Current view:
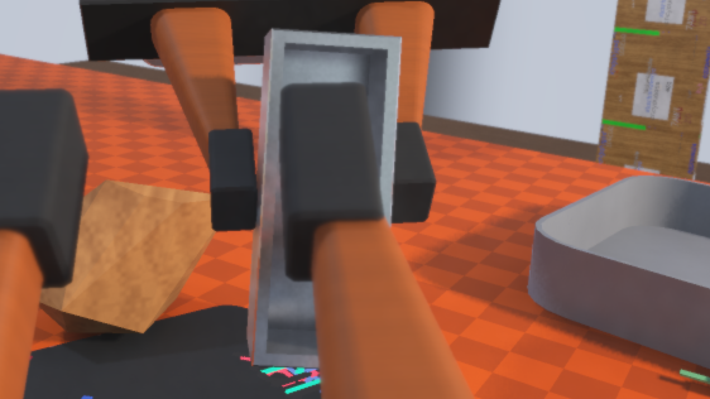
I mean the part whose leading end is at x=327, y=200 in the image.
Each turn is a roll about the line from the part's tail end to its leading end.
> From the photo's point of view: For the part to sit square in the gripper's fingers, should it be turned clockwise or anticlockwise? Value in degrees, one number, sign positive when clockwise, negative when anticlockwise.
-6

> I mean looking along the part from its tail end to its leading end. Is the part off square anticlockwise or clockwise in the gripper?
anticlockwise
